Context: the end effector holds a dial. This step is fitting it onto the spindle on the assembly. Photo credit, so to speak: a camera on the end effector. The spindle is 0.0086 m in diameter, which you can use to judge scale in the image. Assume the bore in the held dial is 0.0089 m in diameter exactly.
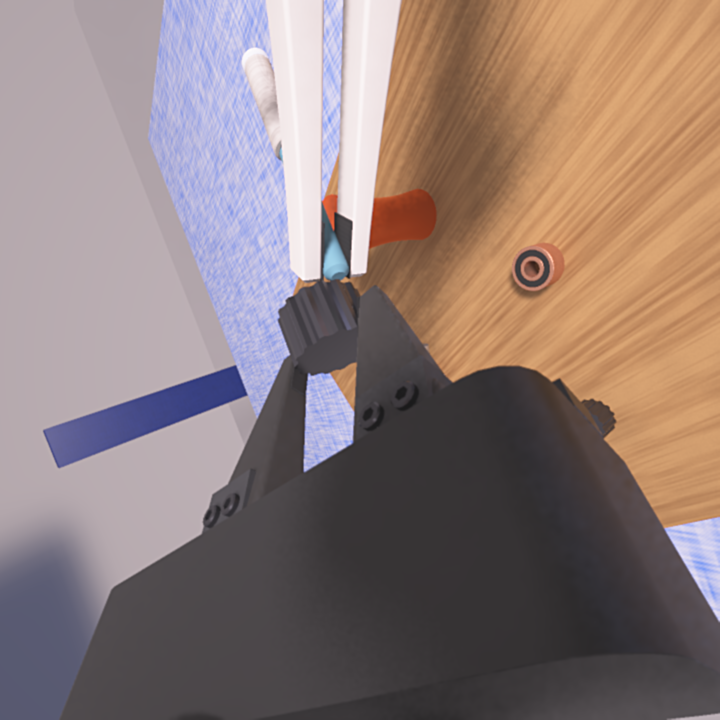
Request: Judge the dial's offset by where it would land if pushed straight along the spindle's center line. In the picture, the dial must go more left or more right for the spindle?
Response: More right
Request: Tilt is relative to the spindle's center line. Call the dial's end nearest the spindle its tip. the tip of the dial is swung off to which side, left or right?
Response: left
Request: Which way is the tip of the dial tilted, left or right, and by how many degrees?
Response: Left, 3 degrees
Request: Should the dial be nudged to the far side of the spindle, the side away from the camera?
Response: No
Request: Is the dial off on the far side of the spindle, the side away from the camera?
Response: Yes
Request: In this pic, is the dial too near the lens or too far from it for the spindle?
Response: Too far
